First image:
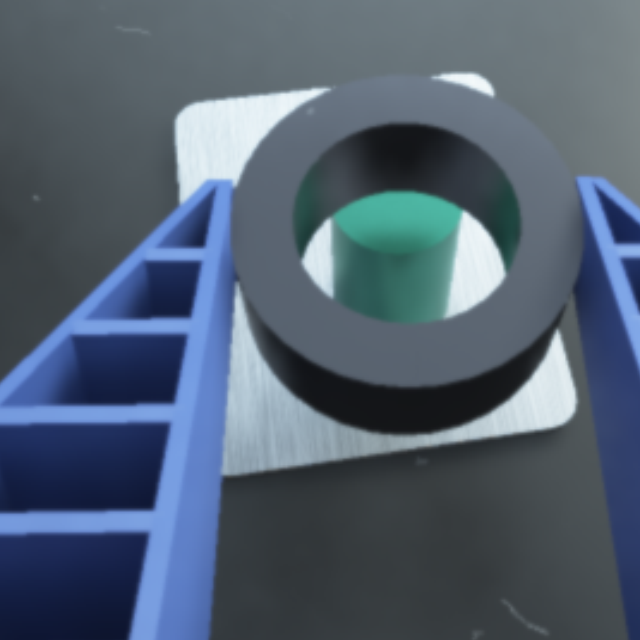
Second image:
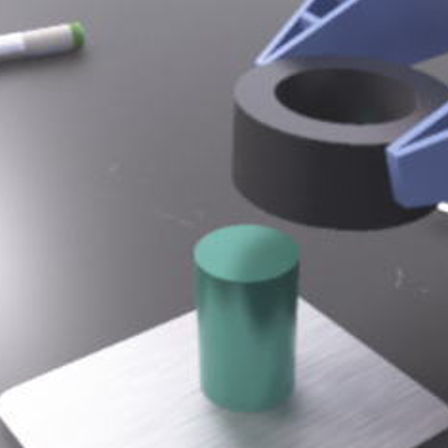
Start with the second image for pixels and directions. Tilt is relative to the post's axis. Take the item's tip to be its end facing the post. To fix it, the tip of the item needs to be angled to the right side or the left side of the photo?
It needs to be angled to the right side.

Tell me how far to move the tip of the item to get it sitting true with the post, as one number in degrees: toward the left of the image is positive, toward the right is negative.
-2.5°

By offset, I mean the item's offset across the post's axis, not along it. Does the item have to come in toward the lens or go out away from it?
in

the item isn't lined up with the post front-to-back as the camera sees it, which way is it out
back, away from the camera

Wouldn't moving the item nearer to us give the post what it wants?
Yes

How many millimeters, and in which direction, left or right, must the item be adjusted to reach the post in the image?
20 mm, left

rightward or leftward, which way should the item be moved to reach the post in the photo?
leftward
